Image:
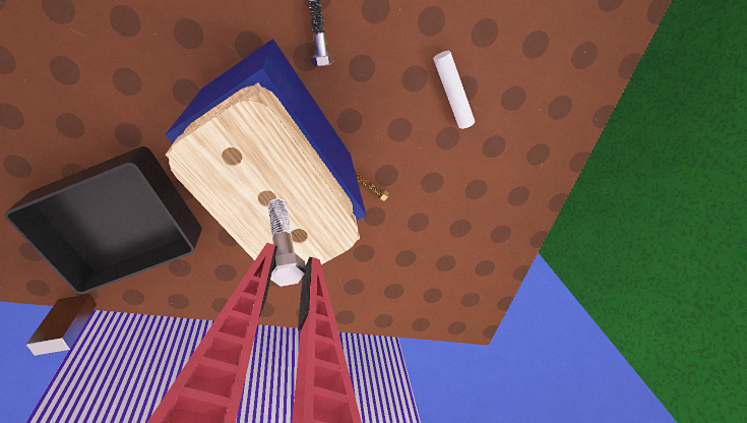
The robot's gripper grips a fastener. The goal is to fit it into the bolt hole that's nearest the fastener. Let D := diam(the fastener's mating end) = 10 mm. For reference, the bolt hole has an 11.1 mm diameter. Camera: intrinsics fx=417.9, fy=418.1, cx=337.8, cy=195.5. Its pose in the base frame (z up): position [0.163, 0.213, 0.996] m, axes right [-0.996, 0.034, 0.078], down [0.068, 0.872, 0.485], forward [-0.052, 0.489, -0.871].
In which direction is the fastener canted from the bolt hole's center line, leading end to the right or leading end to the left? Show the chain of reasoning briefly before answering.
Leading end at (277, 204)
30 mm back along its center line: (283, 247)
If it were straight, that would be at (273, 236)
The difference has a component of 11.1 px to the right
At about 2.08 px/mm, that's 11.1 / 2.08 = 5.3 mm
Its tail end leans asin(5.3 / 30) = 10° that way, so its leading end points to the left
Final answer: Left
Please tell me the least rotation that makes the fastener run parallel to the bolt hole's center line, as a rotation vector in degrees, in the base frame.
[15, 7, 0]
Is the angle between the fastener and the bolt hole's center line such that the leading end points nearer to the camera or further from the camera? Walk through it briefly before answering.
Leading end at (277, 204)
30 mm back along its center line: (283, 247)
If it were straight, that would be at (273, 236)
The difference has a component of 11.5 px further from the camera
At about 1.7 px/mm, that's 11.5 / 1.7 = 6.8 mm
Its tail end leans asin(6.8 / 30) = 13° that way, so its leading end points nearer to the camera
Final answer: Nearer
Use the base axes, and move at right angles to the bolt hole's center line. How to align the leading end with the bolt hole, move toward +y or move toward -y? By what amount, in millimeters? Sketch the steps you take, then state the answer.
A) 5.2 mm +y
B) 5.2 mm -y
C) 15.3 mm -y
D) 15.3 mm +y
Move to the right ≈ -5.8 mm, along [-0.98, 0.21, 0.00]
Move further from the camera ≈ 6.5 mm, along [0.21, 0.98, 0.00]
y: -5.8 × 0.21 + 6.5 × 0.98 = 5.2 mm
Final answer: A
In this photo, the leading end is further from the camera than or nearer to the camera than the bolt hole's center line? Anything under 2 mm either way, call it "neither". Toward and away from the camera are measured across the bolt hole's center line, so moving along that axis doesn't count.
Nearer
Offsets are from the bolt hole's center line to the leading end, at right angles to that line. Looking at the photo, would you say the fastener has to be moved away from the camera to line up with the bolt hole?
Yes
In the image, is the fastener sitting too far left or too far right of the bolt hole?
Right
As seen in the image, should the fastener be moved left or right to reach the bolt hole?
Left
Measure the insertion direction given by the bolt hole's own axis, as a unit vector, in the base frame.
[0.00, 0.00, -1.00]
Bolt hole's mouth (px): (267, 198)
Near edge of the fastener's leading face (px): (278, 198)
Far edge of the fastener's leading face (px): (275, 210)
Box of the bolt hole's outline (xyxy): [257, 190, 276, 207]
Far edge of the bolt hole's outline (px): (266, 207)
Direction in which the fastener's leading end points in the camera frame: [-0.21, -0.68, 0.70]
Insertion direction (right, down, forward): [-0.08, -0.49, 0.87]
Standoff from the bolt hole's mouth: 16.3 mm
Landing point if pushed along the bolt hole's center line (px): (278, 190)
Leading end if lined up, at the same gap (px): (265, 213)
